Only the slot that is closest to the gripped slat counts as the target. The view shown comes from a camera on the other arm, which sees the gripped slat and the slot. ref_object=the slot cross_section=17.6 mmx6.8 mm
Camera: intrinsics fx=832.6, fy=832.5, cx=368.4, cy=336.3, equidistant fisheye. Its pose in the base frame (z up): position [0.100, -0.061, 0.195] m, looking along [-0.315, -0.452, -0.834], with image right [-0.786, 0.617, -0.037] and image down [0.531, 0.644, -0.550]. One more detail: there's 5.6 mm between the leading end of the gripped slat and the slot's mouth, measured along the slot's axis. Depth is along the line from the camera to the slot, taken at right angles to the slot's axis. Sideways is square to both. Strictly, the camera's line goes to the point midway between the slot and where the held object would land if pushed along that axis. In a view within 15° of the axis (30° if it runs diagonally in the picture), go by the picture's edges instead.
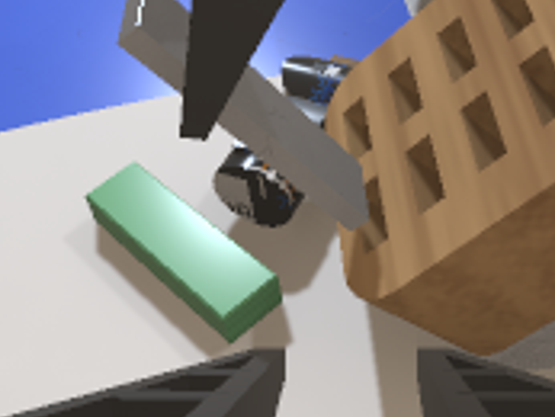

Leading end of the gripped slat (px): [356, 197]
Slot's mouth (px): [370, 214]
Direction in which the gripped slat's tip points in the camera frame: [0.58, 0.41, 0.70]
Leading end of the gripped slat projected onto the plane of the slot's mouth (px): [376, 209]
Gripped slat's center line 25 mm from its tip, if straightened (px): [257, 140]
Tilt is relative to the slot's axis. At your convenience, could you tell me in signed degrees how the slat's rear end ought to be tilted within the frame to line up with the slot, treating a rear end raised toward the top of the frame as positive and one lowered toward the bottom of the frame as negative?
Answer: -8°
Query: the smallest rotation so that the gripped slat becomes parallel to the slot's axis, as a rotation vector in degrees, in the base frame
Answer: [4, 8, 1]
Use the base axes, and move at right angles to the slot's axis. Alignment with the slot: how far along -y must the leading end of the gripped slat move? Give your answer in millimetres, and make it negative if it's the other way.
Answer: 0.6
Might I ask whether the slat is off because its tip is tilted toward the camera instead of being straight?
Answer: No
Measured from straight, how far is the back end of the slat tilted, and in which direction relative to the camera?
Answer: 5°, toward the camera
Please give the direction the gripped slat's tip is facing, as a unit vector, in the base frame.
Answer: [-0.46, 0.30, -0.83]
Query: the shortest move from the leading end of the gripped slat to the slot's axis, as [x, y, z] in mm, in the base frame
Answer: [1.1, -0.6, -1.2]
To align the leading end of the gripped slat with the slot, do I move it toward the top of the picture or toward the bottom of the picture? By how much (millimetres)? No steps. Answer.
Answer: 1.4 mm down
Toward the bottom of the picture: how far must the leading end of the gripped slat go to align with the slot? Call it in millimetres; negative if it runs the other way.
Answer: 1.4
